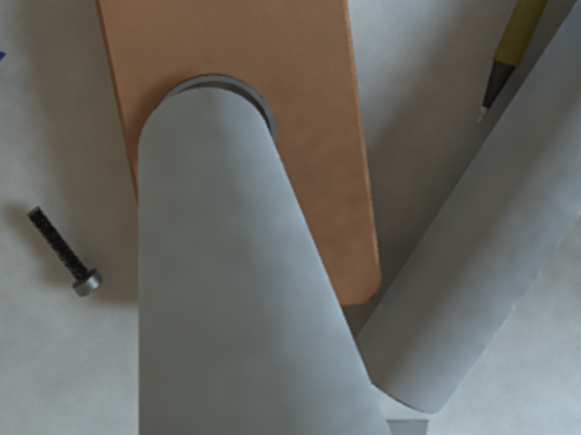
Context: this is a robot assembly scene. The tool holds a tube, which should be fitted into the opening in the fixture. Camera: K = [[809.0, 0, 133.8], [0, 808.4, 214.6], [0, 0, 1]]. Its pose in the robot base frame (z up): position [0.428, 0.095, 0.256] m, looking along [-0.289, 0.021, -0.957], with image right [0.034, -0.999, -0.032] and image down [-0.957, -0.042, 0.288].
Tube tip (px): (204, 151)
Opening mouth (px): (212, 139)
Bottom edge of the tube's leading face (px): (201, 210)
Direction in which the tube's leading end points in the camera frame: [0.00, -0.45, 0.89]
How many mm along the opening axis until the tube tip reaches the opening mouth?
Hard to tell from nearly end-on: probably 25 to 48 mm. A side view would help.
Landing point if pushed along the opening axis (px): (199, 128)
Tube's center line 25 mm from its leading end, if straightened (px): (210, 176)
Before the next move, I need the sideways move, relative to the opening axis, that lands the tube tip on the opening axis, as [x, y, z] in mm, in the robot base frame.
[-2.9, -3.8, 0.0]
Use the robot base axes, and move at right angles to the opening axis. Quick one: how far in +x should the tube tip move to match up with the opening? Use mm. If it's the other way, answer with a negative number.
-2.9
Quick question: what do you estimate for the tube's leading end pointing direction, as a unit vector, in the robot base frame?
[0.17, 0.03, -0.98]
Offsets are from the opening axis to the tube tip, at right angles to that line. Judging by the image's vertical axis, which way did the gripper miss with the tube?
Up
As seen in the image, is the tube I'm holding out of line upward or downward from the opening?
upward
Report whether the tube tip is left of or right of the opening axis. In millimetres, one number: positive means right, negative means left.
-3.7
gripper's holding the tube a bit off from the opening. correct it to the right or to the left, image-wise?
to the right
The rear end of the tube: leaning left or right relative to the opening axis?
Right
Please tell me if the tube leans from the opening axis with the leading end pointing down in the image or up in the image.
Up
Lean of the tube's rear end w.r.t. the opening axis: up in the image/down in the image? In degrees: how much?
Down, 10°
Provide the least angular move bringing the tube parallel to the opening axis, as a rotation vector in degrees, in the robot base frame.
[-2, 10, 0]
